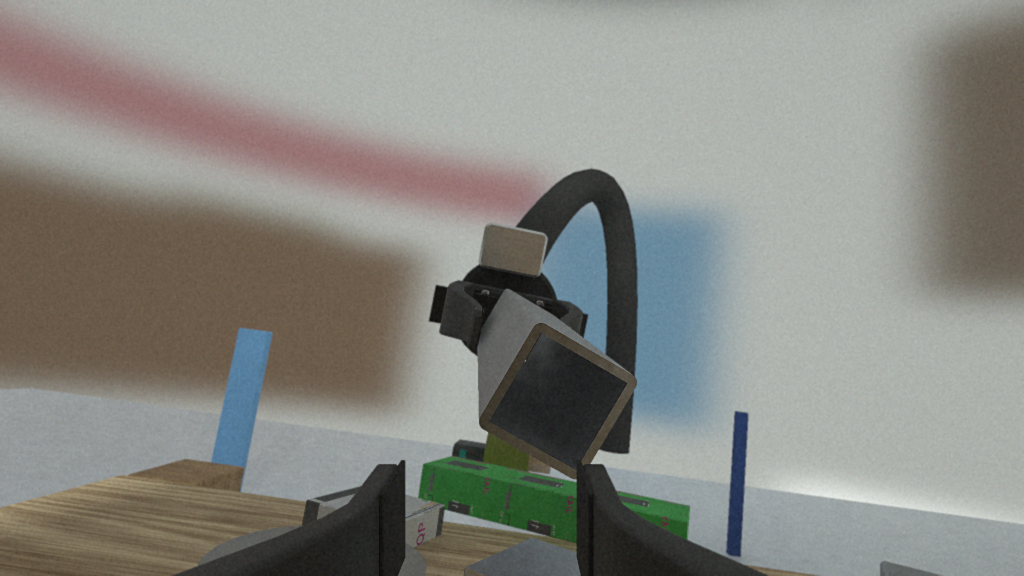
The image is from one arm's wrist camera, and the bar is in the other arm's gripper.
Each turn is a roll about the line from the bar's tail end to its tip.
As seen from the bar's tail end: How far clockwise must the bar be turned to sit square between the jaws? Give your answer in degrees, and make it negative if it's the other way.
19
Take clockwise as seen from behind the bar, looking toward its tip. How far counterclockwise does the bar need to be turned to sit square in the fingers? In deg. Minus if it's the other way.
-19
